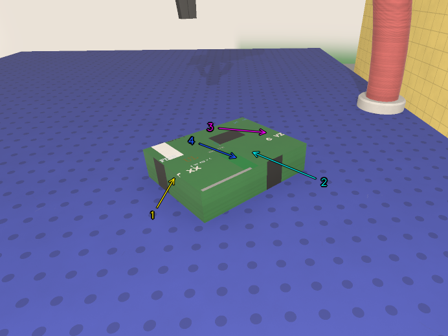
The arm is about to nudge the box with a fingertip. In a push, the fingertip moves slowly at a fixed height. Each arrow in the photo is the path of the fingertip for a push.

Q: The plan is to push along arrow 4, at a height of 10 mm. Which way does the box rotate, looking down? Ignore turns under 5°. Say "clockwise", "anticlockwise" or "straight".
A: clockwise
